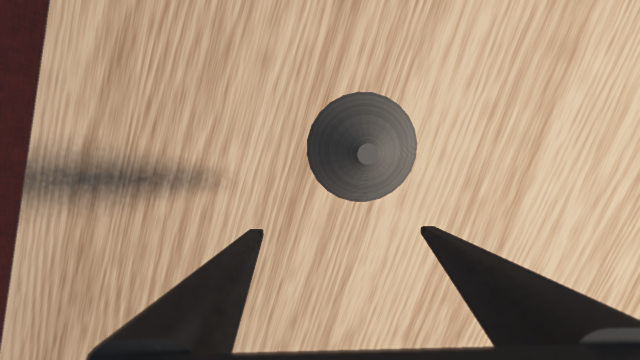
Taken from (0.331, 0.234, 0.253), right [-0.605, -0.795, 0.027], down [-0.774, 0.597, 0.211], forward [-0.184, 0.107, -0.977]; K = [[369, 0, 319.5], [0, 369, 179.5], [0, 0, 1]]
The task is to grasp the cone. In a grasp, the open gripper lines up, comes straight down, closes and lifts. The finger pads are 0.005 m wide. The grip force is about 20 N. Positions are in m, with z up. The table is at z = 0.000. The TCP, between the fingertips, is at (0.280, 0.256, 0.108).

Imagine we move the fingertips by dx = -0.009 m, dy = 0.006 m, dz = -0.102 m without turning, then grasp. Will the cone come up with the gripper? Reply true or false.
false

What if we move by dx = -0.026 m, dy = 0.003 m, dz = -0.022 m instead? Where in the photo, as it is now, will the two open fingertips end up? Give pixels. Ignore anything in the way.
(299, 260) and (432, 257)

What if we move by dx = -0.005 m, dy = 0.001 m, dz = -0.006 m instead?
(271, 237) and (421, 235)

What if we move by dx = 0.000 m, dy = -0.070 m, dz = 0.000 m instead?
(403, 128) and (566, 127)
